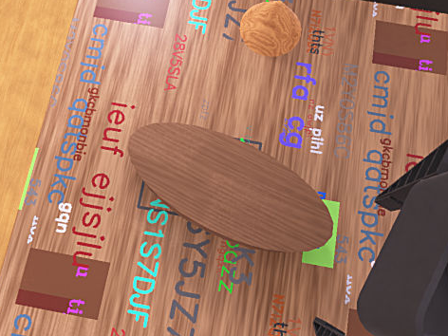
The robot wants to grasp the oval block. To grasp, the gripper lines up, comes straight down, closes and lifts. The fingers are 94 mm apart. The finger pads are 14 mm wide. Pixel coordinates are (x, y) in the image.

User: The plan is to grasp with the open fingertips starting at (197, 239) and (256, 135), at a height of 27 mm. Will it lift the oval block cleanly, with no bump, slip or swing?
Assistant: Yes.
